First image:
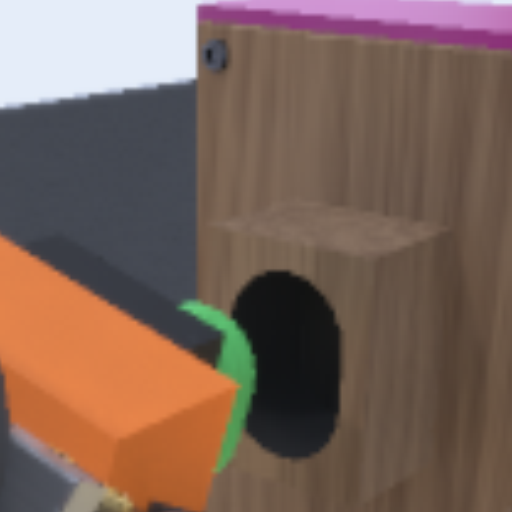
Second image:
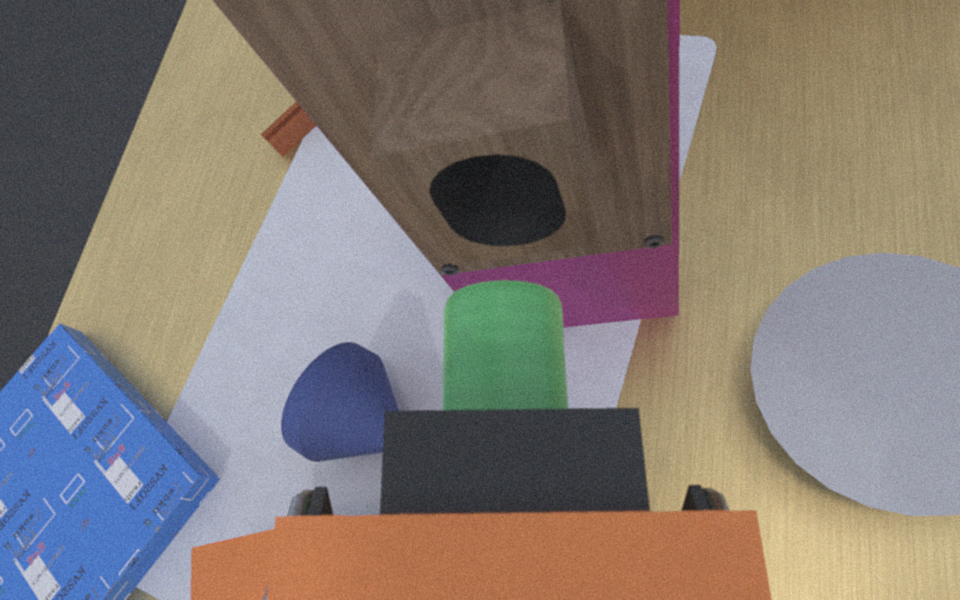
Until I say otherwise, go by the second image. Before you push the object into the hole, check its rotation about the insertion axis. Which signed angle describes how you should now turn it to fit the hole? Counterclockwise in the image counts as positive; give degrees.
+16°

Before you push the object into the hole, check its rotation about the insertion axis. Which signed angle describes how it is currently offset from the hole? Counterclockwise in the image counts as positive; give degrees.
-16°

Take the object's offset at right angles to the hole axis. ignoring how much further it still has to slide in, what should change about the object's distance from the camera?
make it farther
